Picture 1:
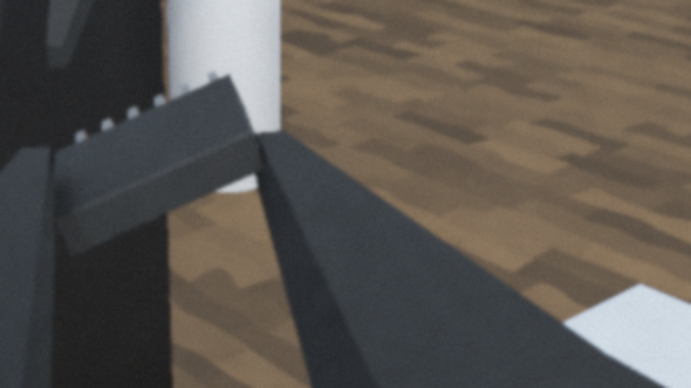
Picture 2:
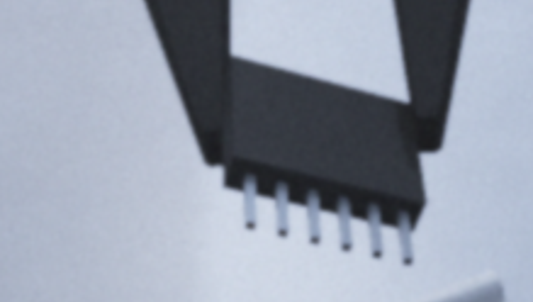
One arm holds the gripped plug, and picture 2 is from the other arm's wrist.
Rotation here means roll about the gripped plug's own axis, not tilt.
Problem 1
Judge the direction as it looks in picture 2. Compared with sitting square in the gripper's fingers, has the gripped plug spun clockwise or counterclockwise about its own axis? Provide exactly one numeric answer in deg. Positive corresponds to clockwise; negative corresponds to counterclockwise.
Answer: 22
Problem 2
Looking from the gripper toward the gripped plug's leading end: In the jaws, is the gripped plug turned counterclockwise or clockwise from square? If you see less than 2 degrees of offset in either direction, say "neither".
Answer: Counterclockwise
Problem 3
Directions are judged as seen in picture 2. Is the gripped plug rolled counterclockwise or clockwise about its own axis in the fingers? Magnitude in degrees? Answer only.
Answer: 22 degrees clockwise
